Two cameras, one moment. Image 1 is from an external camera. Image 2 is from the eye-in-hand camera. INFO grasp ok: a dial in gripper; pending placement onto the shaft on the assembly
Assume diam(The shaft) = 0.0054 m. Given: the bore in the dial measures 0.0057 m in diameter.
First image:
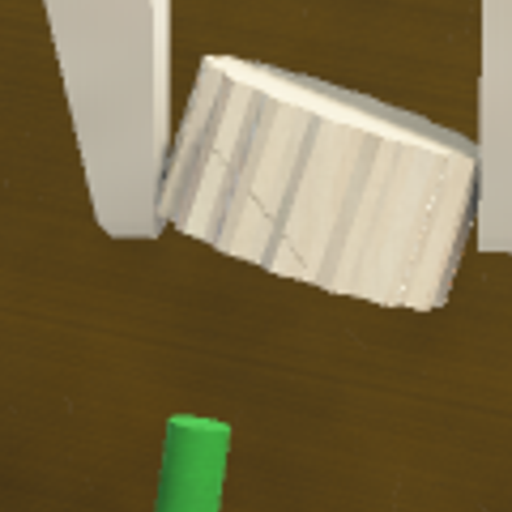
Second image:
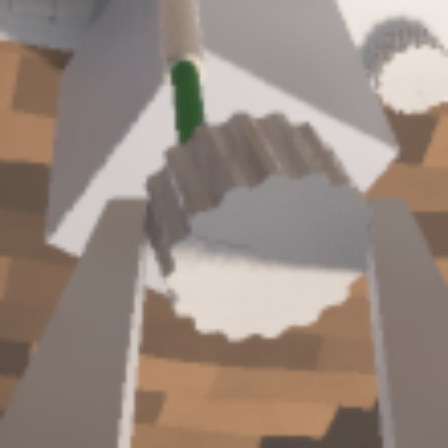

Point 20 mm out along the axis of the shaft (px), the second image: [214, 318]

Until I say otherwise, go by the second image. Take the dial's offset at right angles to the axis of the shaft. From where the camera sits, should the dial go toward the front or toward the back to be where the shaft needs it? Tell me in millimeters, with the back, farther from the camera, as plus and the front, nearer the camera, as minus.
+15.9 mm

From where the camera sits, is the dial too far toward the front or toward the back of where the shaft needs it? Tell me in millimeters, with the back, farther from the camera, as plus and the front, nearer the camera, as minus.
-15.9 mm
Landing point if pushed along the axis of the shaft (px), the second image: [230, 140]
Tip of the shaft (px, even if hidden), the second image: [203, 229]

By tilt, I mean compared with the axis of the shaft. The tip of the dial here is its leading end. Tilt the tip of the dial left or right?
Right

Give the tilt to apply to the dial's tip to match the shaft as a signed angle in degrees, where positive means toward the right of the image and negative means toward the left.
+11°
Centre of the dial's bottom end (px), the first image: [298, 254]
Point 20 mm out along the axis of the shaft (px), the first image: [232, 192]
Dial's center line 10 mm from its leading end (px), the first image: [335, 149]
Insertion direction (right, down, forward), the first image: [-0.15, 0.98, 0.14]

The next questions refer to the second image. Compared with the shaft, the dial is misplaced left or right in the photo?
Right

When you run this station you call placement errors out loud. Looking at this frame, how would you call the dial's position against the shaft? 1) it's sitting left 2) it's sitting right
2
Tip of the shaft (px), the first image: [199, 423]
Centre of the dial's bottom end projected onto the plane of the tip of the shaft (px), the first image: [276, 402]
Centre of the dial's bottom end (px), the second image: [240, 196]

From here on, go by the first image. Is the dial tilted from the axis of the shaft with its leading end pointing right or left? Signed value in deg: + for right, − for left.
-11

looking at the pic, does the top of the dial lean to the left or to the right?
right
